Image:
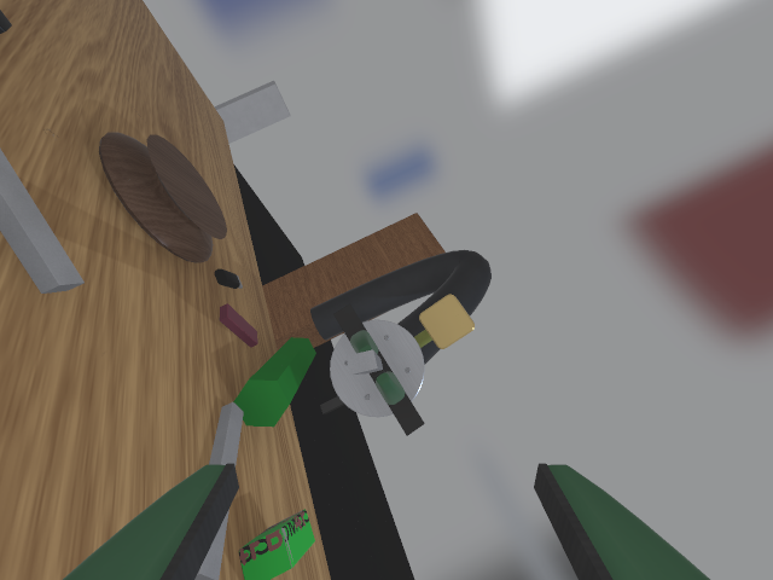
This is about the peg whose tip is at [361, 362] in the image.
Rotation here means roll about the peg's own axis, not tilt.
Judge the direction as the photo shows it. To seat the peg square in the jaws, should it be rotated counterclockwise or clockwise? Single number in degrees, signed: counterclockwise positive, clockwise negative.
19

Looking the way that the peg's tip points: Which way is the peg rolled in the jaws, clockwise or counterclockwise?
counterclockwise

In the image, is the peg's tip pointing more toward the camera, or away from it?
toward

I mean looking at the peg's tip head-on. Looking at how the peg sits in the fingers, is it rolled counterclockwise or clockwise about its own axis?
clockwise
